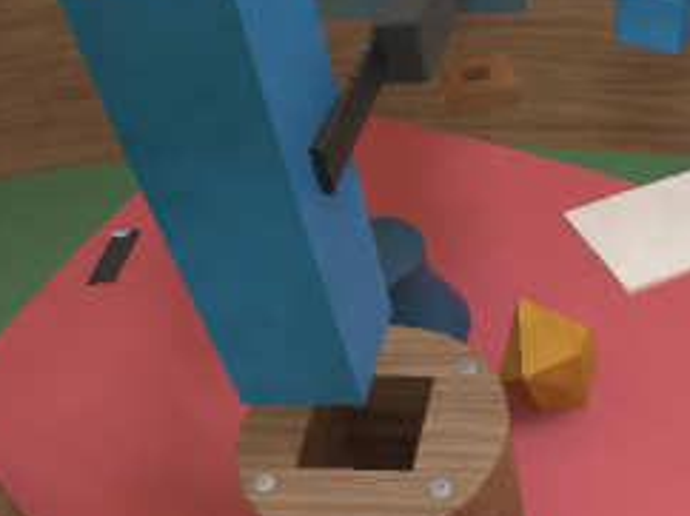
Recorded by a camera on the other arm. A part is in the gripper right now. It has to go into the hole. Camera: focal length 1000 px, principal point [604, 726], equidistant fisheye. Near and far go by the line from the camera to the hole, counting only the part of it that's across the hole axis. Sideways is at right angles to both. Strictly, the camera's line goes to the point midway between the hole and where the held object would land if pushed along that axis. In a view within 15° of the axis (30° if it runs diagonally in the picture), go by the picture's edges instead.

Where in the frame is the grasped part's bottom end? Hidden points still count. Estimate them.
[318, 358]

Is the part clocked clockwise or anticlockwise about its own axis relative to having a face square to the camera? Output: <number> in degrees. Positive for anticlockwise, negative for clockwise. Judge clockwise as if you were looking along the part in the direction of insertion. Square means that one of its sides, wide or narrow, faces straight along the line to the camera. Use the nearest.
-29.2

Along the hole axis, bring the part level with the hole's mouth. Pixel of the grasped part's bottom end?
[339, 413]

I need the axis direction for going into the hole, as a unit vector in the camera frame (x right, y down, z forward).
[0.01, 0.35, 0.93]

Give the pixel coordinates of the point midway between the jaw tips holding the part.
[241, 177]

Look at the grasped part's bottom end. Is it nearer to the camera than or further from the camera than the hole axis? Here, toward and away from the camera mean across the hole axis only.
further

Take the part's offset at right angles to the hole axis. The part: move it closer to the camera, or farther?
Closer

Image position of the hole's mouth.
[365, 420]

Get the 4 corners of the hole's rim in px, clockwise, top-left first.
[323, 374], [435, 376], [412, 471], [294, 468]

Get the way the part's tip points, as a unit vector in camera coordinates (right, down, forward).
[0.01, 0.35, 0.93]

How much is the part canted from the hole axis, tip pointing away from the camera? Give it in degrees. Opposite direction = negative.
0.0
